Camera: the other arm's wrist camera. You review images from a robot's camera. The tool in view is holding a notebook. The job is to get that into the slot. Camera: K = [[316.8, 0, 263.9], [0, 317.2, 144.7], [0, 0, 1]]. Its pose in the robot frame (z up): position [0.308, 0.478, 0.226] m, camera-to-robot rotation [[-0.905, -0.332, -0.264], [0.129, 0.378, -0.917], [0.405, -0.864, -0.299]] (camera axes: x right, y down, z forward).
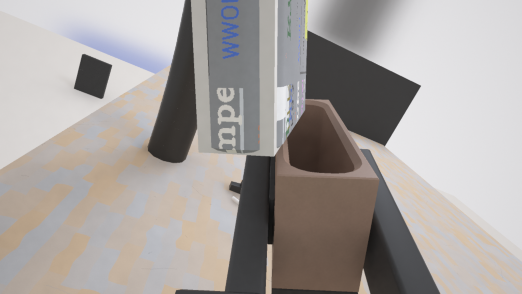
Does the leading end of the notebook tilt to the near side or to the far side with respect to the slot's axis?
Near side
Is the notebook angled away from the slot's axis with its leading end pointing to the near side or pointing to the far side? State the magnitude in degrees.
9° to the near side
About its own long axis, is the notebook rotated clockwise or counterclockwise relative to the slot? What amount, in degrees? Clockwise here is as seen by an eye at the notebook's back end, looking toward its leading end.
10° clockwise
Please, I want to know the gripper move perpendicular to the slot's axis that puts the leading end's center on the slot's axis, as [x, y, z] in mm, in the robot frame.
[-19.0, -18.1, 7.9]
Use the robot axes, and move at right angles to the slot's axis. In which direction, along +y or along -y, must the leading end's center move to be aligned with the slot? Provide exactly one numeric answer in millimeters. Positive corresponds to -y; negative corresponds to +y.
18.1
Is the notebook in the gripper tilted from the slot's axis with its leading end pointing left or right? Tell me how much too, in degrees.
2° right
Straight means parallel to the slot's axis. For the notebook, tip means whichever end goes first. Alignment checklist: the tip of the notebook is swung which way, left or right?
right
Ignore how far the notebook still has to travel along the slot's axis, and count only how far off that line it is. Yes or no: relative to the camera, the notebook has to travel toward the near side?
No
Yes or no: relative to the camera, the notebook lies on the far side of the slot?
No
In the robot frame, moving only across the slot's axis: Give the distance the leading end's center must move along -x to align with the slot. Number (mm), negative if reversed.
19.0
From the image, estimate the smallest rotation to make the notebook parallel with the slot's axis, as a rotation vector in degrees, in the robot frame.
[-8, 0, 3]
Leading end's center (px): (268, 125)
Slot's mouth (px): (311, 125)
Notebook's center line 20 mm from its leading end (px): (268, 64)
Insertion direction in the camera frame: [-0.03, 0.93, 0.38]
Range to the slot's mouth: 13.2 cm
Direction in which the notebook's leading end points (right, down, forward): [0.00, 0.97, 0.23]
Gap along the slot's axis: 6.5 mm
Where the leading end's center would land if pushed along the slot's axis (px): (268, 142)
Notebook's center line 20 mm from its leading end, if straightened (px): (270, 65)
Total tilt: 9°
